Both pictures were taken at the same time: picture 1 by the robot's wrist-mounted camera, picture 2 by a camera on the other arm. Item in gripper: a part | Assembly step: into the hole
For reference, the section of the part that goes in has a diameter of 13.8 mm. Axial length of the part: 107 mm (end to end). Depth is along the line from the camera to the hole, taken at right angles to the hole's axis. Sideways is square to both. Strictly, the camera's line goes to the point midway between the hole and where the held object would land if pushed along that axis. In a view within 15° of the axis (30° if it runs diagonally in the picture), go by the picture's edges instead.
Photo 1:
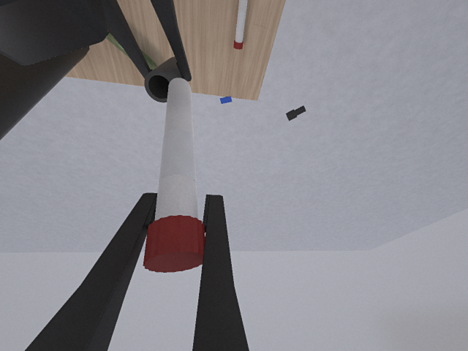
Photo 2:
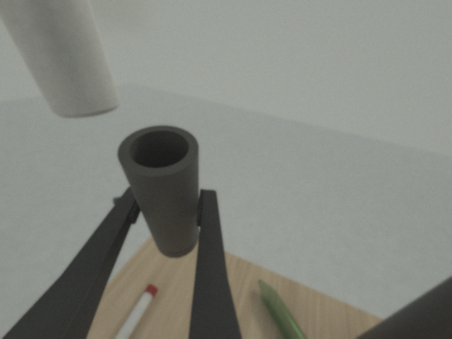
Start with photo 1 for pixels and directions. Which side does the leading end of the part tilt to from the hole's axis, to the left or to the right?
left
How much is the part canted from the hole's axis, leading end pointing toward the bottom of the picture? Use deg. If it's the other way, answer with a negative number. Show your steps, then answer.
Leading end at [179, 88]
50 mm back along its center line: [178, 137]
If it were straight, that would be at [157, 120]
The difference has a component of 18.2 px toward the bottom of the picture
At about 2.08 px/mm, that's 18.2 / 2.08 = 8.8 mm
Its rear end leans asin(8.8 / 50) = 10° that way, so its leading end points toward the top of the picture
Answer: -10
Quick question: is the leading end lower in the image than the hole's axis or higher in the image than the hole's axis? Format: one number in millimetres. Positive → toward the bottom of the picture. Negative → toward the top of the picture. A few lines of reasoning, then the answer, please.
Leading end at [179, 88], hole at [160, 87]
Gap along the axis ≈ 8.4 mm
Pushed straight in, it lands at [182, 84]
Its miss has a component of 2.6 px toward the top of the picture
Scale that way ≈ 1.61 px/mm
Offset = 2.6 / 1.61 = 1.6 mm
Answer: -1.6
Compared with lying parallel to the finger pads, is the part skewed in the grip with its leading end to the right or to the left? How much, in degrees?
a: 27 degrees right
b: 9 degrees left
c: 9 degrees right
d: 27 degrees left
b
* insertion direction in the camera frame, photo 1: [-0.02, -0.64, 0.77]
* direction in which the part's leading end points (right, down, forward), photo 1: [-0.17, -0.75, 0.64]
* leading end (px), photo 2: [90, 109]
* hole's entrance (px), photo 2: [160, 147]
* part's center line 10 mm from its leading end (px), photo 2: [69, 59]
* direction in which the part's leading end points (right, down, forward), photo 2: [0.00, 0.82, 0.57]
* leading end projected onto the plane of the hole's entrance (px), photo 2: [103, 137]
